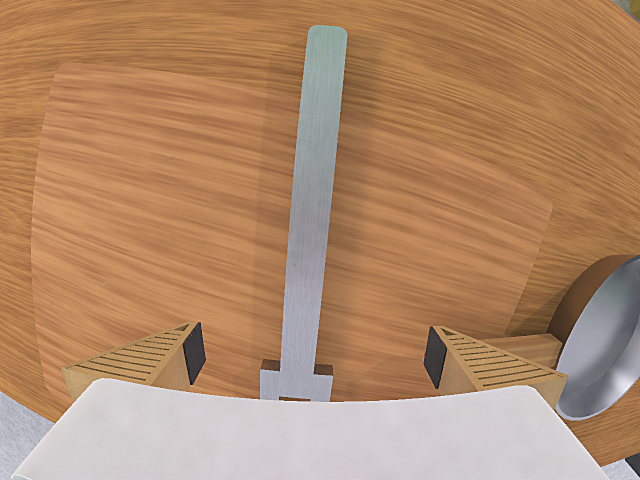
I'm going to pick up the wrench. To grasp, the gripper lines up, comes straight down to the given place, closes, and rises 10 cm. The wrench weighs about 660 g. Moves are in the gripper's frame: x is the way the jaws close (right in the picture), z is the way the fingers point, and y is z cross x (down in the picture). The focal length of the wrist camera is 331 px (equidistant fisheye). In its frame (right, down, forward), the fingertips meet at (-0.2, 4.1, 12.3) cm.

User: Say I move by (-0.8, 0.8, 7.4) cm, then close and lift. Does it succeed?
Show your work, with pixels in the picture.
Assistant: Open fingertips: (230, 292) and (376, 295)
Their height above the table: 0.9 cm
Way in: clear.
The fingers overlap it by 0.4 cm from their tips.
Width at the pads: 2.2 cm
Once gripped, the pads press on it head-on.
Weight: about 660 g
Center of mass: (305, 271), 1.4 cm horizontally from the middle of where it's gripped
The pads can hold that.
Answer: Yes
